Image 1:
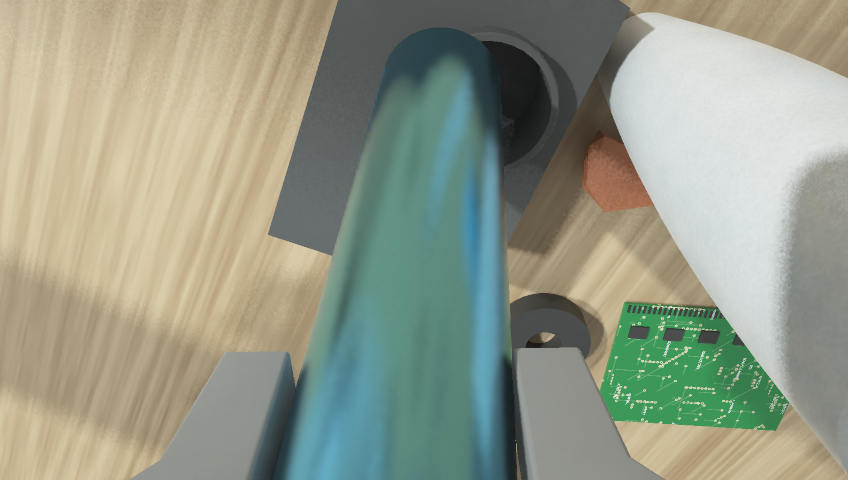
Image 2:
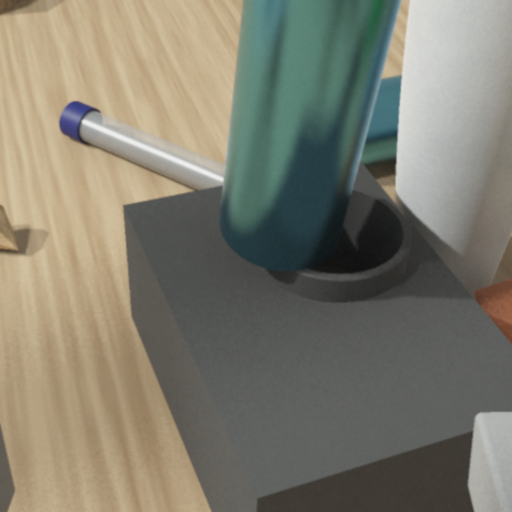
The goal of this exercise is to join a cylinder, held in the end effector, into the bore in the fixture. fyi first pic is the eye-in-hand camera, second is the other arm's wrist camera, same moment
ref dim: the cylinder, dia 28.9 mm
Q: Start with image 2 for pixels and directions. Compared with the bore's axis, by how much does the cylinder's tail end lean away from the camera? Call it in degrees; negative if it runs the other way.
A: -9
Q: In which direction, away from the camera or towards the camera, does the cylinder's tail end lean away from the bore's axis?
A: Towards
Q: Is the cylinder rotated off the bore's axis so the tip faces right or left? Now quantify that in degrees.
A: 5° left
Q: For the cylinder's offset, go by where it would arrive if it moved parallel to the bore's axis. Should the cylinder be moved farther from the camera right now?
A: Yes
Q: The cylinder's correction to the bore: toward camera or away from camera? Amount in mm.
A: Away from camera, 3.7 mm.
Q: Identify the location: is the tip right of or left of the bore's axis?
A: Left
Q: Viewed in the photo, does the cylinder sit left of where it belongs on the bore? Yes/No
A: Yes
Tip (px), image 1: (441, 85)
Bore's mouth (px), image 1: (484, 108)
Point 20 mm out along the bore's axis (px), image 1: (490, 137)
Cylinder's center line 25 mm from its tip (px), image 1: (435, 137)
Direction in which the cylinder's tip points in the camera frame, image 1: [0.07, -0.64, 0.77]
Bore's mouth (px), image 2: (333, 227)
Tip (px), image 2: (280, 224)
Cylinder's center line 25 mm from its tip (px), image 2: (294, 146)
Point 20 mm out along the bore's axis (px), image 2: (340, 158)
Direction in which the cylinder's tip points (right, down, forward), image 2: [-0.11, 0.65, 0.76]
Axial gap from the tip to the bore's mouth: 2.7 mm
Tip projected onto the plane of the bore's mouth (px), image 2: (279, 233)
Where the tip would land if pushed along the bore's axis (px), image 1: (440, 81)
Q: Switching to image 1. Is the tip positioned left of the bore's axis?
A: Yes
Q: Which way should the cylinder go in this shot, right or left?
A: It should go right.
